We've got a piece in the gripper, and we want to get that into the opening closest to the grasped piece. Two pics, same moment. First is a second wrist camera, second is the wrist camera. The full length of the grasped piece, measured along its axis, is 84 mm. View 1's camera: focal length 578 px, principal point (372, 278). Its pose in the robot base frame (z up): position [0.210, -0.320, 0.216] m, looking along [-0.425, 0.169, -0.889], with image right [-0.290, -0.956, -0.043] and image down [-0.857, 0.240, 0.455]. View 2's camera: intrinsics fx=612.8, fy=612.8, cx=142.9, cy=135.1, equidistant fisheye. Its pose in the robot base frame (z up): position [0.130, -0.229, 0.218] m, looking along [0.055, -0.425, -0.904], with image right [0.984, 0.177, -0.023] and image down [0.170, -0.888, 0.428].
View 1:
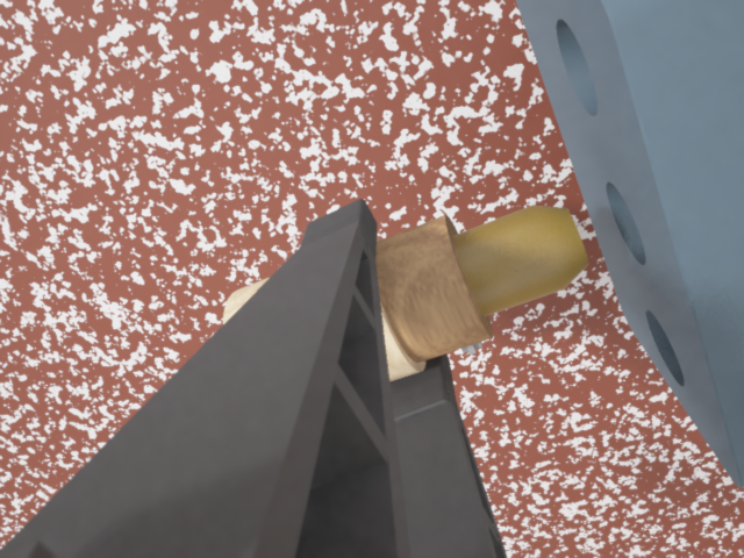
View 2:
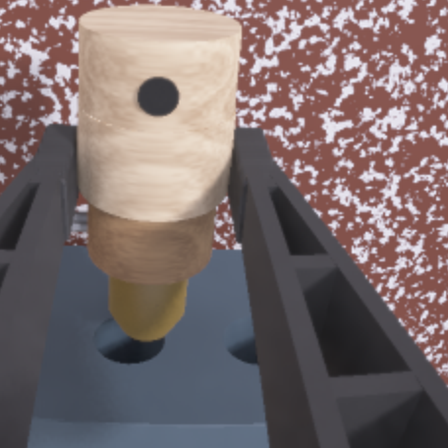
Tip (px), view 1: (577, 236)
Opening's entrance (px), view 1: (625, 223)
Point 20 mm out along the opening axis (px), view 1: (543, 256)
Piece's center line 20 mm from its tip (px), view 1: (493, 267)
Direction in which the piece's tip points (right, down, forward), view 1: [0.90, -0.35, -0.26]
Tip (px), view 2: (145, 324)
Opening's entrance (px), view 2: (129, 338)
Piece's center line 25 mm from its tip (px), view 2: (149, 250)
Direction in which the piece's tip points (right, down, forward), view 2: [-0.04, 0.92, 0.40]
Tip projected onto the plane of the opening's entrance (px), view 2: (145, 353)
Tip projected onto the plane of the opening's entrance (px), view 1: (629, 215)
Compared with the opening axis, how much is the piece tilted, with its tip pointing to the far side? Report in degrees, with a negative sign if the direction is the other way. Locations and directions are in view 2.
-1.8
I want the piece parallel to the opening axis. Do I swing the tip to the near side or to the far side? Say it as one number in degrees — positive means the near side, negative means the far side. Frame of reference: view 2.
-1.8
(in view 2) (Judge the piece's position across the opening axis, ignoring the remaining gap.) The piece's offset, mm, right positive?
5 mm
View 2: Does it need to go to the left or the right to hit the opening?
left
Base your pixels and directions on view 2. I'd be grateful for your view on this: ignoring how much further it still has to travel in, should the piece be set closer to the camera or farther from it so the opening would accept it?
farther
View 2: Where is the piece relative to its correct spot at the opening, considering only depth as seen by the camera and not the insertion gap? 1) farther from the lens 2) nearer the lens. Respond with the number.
2
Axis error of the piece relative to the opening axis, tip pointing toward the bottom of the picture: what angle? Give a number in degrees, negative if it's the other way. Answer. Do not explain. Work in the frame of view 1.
1.7
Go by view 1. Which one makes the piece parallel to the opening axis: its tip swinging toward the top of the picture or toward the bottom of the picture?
Up
